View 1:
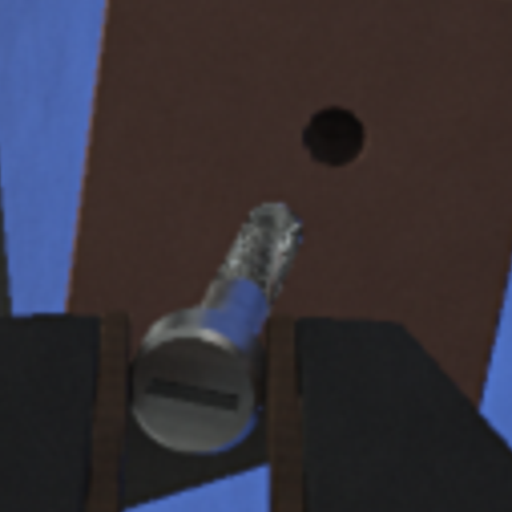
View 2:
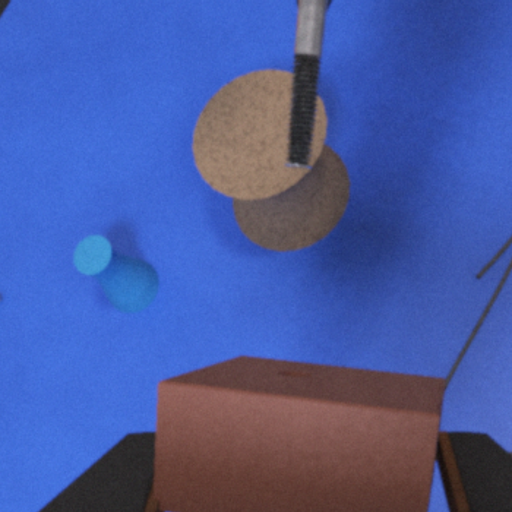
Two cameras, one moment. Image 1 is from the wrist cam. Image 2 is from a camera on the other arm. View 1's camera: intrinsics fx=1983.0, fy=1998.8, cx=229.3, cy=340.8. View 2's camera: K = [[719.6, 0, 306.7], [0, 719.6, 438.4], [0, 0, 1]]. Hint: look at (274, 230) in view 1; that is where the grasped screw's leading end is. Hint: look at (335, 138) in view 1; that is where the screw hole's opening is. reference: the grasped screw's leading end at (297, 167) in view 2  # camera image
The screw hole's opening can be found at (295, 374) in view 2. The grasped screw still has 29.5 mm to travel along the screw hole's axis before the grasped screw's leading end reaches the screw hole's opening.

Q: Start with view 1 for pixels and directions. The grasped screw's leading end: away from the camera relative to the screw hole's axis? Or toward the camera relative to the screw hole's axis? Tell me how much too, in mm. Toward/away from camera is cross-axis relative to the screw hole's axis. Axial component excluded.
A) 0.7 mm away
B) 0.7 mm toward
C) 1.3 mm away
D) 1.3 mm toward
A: D
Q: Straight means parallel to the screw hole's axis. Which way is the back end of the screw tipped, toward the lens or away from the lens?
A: Away from the lens
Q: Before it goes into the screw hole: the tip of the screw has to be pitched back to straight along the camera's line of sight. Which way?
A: Away from the lens
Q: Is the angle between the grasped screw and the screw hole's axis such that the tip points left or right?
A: Right
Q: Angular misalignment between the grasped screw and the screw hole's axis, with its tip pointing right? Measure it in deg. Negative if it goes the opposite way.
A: +5
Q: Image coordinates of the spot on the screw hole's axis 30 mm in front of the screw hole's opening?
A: (314, 260)
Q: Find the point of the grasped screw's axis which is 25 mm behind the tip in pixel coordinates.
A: (199, 379)
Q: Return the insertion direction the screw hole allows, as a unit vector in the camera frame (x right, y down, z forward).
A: [0.10, -0.36, 0.93]
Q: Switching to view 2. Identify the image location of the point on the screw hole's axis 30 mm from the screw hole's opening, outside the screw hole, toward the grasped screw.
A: (312, 167)
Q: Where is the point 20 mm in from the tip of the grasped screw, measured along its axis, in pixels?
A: (312, 5)
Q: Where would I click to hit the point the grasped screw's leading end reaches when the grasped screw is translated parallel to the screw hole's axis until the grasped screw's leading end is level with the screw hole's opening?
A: (281, 375)
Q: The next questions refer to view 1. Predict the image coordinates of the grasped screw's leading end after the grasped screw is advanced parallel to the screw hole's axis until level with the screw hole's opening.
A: (302, 115)
